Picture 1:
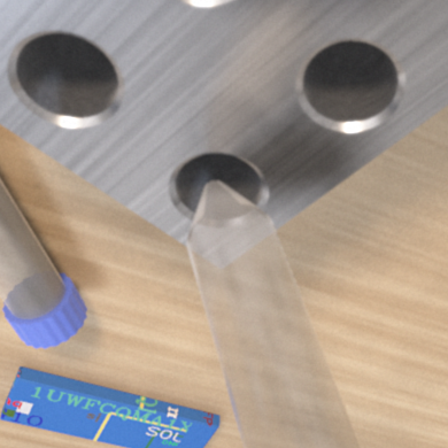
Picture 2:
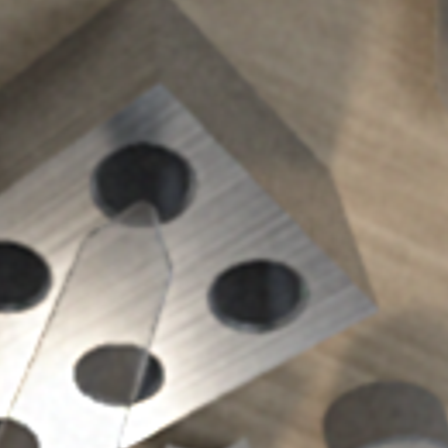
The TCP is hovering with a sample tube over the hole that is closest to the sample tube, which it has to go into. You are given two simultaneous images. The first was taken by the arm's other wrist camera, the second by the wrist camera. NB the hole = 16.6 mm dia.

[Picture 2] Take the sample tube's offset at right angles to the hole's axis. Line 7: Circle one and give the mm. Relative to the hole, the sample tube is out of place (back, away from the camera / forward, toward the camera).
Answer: Back, away from the camera, 3.2 mm

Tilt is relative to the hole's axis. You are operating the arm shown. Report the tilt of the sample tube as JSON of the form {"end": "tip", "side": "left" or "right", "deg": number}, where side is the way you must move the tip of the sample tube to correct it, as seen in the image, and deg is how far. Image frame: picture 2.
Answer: {"end": "tip", "side": "left", "deg": 15}

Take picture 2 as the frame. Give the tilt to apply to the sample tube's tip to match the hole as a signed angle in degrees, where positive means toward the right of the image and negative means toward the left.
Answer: -15°
